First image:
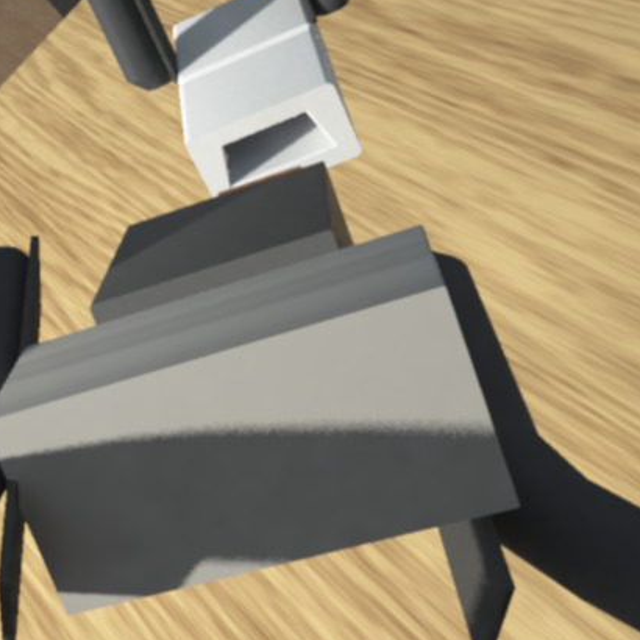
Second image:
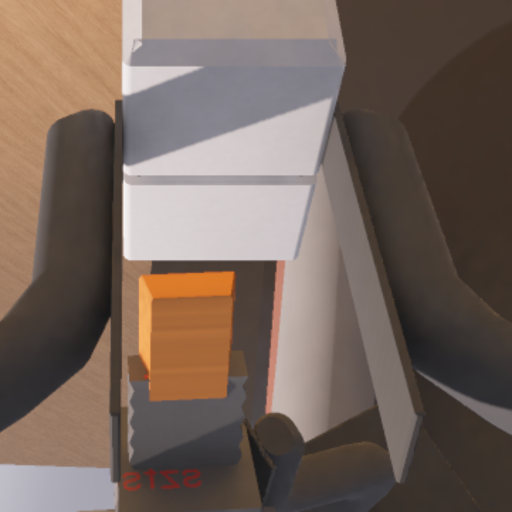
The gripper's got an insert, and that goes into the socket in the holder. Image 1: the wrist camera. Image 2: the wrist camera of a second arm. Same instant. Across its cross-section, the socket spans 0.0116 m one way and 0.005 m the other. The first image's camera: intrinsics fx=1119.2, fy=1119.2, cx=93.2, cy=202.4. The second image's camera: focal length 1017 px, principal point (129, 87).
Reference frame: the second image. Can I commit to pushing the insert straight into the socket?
Not yet. Tilt the insert's tail end 3° to the left and 21° further from the camera, pivoting on its tip. Twist it 3° anticlockwise, as seen from its tail end. Move the insert 1.2 mm to the right and 1.9 mm further from the camera. Then slide it straight in.
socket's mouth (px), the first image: (273, 148)
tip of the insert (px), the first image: (265, 196)
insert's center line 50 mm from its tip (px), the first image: (243, 444)
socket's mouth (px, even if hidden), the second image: (208, 216)
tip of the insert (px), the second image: (189, 284)
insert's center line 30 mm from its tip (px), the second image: (182, 483)
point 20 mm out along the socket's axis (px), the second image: (198, 314)
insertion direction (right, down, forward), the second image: [0.00, -0.64, -0.76]
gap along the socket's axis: 10.1 mm
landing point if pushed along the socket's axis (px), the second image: (194, 232)
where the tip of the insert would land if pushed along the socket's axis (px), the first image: (254, 140)

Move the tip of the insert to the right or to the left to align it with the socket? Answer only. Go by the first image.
right

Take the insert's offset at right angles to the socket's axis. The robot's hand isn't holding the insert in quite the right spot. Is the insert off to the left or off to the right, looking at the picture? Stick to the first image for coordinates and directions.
It's off to the left.
